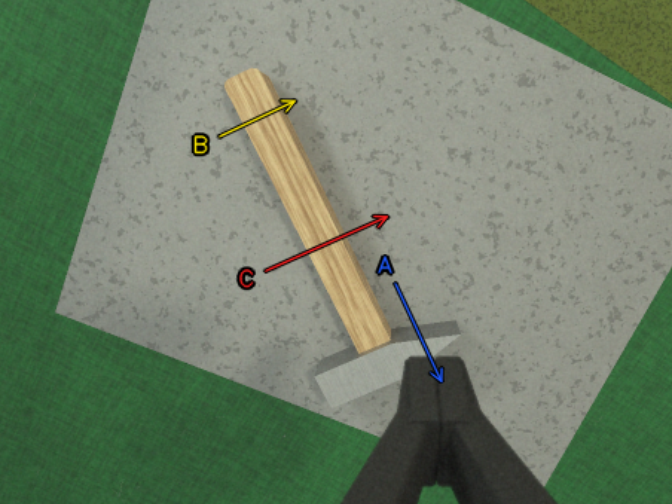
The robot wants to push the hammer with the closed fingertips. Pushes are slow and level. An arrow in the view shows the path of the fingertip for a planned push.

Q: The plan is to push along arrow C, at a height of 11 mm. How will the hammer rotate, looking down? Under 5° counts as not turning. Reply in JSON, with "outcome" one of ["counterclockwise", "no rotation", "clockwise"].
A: {"outcome": "clockwise"}
